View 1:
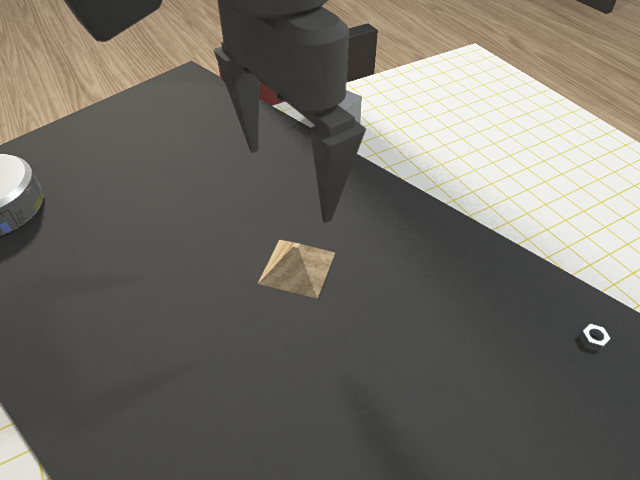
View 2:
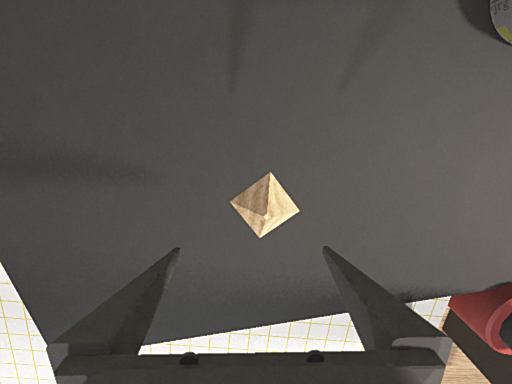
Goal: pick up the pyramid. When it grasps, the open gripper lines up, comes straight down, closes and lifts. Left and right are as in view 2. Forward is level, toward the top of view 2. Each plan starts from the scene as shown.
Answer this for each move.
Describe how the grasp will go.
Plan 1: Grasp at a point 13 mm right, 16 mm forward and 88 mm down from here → The fingers miss it, and close on air.
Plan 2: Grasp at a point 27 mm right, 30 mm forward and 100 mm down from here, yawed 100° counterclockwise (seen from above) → A finger hits the pyramid on the way in.
